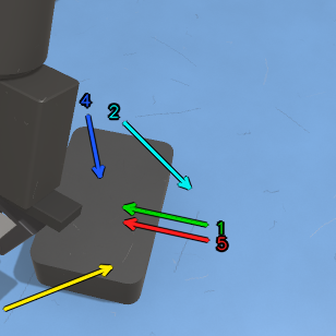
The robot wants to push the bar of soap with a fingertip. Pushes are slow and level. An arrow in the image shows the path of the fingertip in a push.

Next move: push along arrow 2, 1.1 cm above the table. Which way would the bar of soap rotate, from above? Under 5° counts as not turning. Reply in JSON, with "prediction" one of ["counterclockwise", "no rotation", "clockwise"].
{"prediction": "clockwise"}
